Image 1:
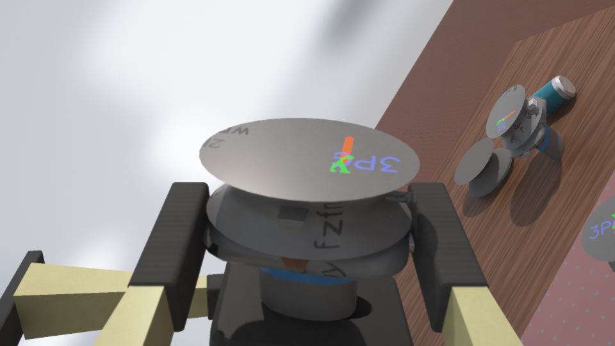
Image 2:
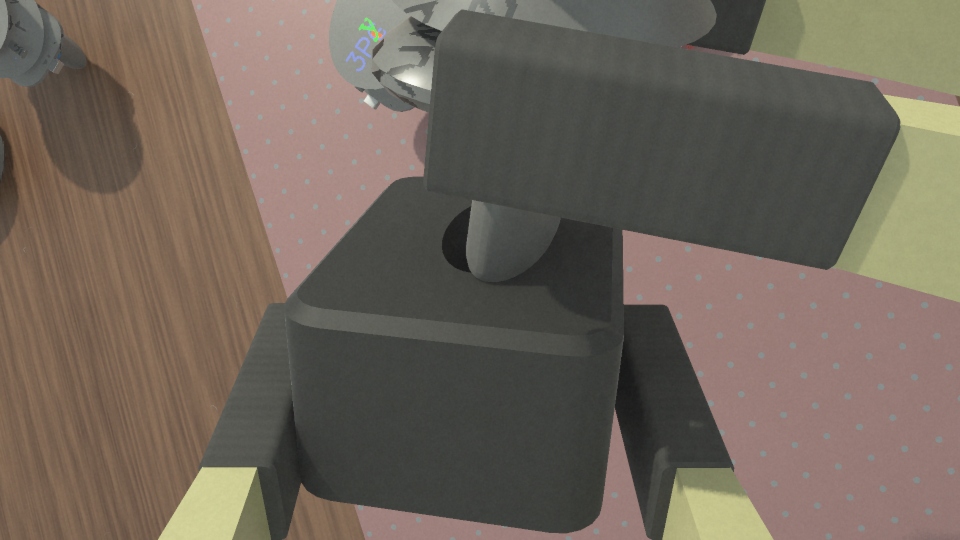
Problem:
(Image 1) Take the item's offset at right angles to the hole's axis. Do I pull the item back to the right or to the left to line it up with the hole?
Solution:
right
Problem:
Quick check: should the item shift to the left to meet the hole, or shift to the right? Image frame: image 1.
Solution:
It should shift to the right.
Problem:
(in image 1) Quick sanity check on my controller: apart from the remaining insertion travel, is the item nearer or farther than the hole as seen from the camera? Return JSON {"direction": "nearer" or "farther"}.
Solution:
{"direction": "nearer"}
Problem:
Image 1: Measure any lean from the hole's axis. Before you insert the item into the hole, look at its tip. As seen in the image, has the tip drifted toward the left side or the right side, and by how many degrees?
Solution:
The right side, 7.4 degrees
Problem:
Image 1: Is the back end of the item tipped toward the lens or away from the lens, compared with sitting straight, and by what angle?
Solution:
Toward the lens, 8.2°
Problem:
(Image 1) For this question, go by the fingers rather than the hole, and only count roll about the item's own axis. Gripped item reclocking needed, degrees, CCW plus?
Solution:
+10.7°
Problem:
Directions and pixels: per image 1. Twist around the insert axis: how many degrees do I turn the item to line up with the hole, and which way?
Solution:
10.7°, counterclockwise
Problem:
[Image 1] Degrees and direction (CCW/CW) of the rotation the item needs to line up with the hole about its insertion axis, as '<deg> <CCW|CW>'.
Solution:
10.7 CCW
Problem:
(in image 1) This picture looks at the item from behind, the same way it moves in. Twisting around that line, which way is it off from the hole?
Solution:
Clockwise.
